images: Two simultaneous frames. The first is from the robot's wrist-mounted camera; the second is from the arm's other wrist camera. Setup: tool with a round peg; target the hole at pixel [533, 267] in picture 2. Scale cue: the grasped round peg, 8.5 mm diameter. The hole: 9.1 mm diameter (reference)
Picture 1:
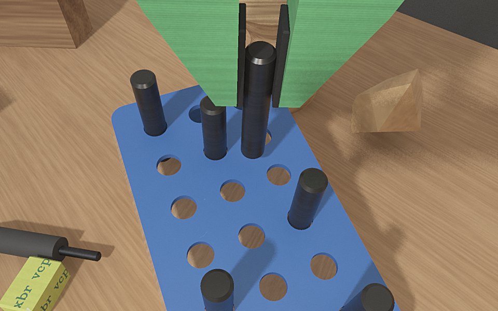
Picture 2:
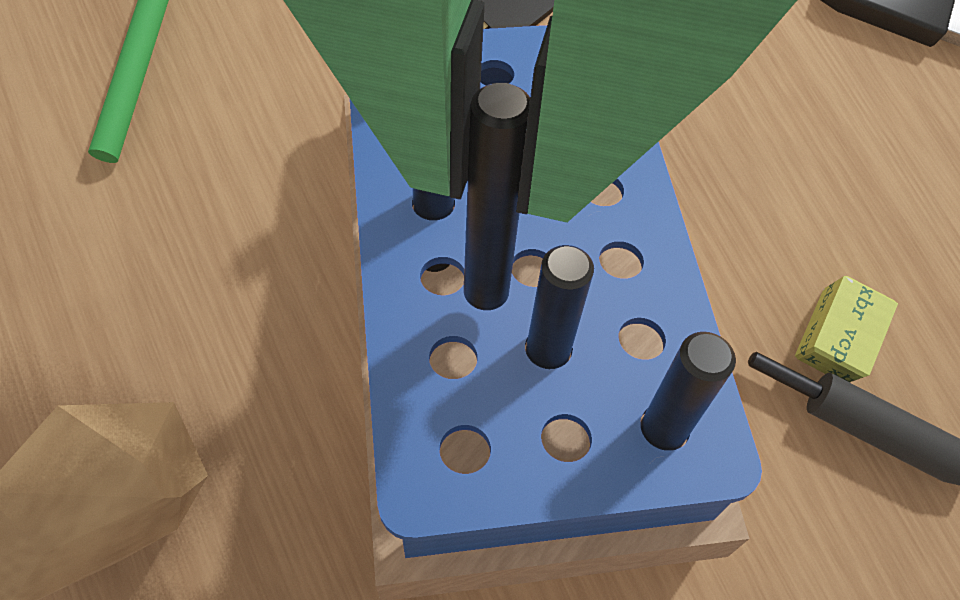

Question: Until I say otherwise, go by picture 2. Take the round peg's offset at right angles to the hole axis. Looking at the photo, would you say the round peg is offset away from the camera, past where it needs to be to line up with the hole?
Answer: No
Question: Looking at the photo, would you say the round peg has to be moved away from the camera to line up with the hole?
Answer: Yes
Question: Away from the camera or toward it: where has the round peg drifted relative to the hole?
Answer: Toward it
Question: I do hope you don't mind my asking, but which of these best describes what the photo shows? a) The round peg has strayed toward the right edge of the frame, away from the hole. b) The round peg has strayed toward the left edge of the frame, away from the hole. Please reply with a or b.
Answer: b
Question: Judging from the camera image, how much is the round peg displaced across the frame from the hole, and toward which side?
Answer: 8.3 mm toward the left
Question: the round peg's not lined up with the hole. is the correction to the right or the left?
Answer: to the right
